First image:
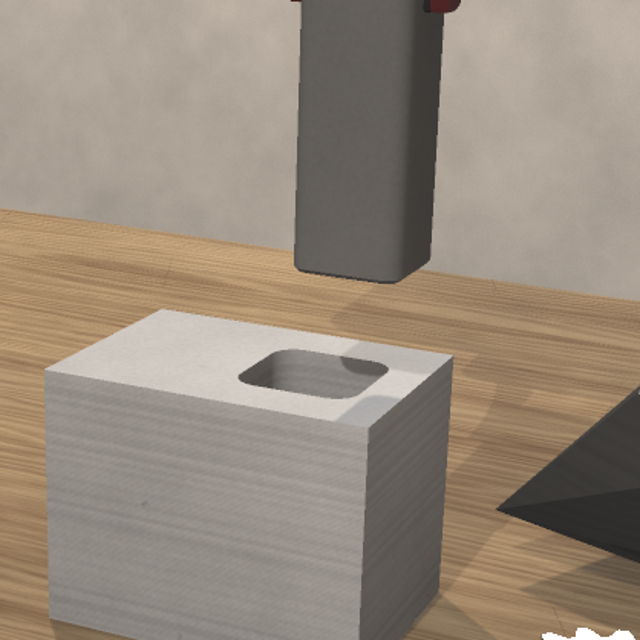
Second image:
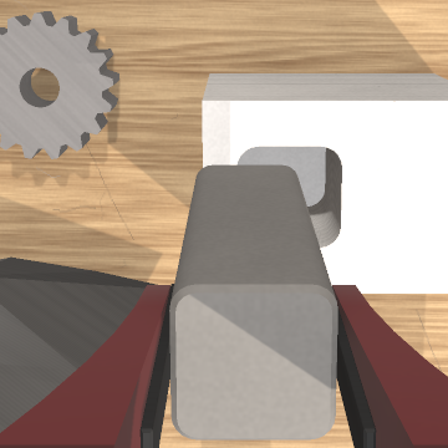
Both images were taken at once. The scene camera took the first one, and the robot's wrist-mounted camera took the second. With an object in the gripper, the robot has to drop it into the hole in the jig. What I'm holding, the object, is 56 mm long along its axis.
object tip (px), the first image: (362, 266)
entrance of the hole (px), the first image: (314, 373)
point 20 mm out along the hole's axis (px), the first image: (318, 256)
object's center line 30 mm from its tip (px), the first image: (370, 76)
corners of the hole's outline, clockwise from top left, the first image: (228, 381), (282, 346), (396, 365), (349, 402)
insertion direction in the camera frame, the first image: [-0.04, 0.95, 0.31]
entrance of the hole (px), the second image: (289, 197)
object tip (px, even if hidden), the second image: (246, 213)
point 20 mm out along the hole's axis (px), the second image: (296, 228)
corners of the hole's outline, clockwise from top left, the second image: (236, 146), (342, 146), (340, 247), (236, 247)
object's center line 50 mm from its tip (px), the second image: (252, 340)
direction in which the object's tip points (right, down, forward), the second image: [0.00, -0.17, 0.99]
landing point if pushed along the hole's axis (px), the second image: (245, 184)
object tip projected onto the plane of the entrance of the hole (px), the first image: (357, 386)

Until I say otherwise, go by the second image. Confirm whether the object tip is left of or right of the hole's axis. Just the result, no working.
left

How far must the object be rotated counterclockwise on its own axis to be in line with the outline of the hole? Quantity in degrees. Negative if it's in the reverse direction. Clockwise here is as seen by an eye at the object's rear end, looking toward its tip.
0

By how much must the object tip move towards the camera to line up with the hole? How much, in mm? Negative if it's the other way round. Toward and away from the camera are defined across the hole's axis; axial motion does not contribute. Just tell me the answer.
-4.1

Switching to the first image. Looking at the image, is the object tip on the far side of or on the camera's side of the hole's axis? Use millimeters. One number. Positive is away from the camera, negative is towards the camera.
-5.9

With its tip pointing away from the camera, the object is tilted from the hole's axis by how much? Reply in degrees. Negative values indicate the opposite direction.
0
